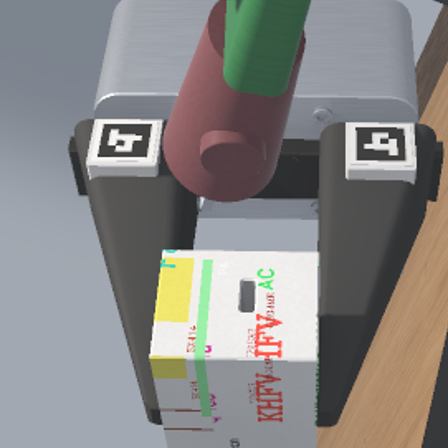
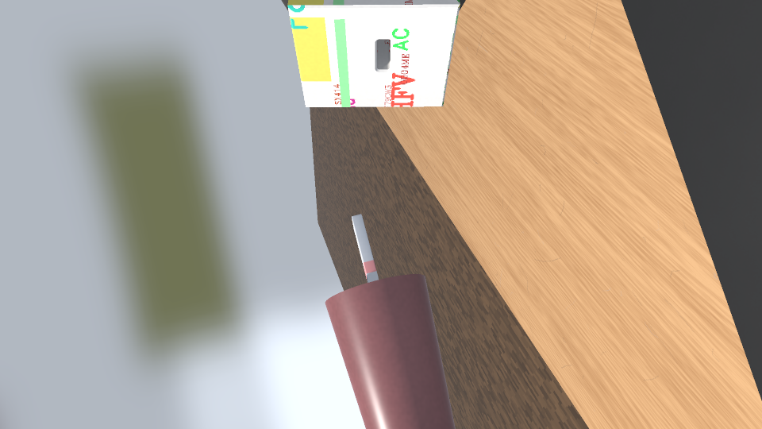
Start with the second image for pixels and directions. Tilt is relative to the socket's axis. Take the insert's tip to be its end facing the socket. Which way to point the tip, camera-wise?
Away from the camera.
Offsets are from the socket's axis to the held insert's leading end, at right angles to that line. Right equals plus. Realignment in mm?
5 mm
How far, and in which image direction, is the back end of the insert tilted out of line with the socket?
14.4° to the right
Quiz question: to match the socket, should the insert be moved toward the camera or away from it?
Toward it
